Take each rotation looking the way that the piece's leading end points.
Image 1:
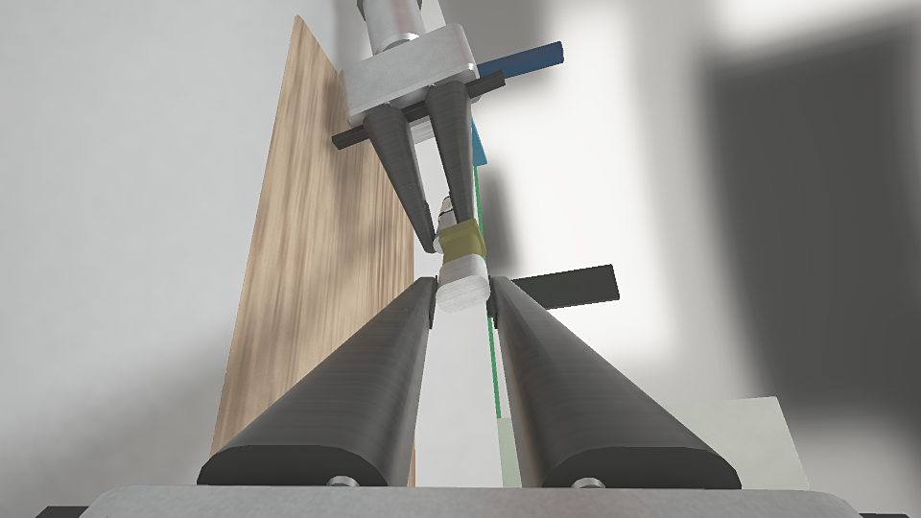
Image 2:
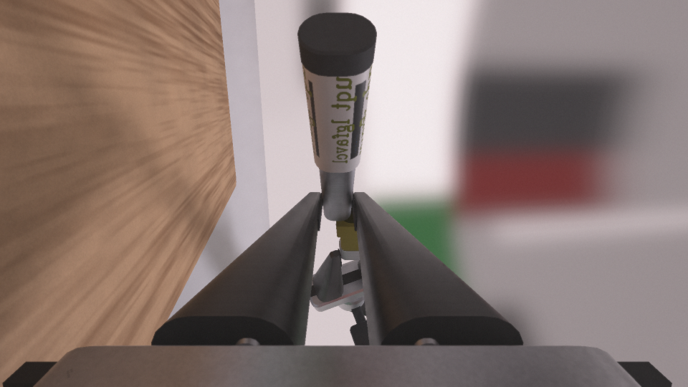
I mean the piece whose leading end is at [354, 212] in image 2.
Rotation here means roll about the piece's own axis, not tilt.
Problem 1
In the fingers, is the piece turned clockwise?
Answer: No
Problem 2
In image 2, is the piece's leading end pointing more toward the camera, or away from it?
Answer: Toward
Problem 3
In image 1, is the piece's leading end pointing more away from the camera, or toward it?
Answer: Away
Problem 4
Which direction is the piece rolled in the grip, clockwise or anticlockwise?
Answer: Anticlockwise
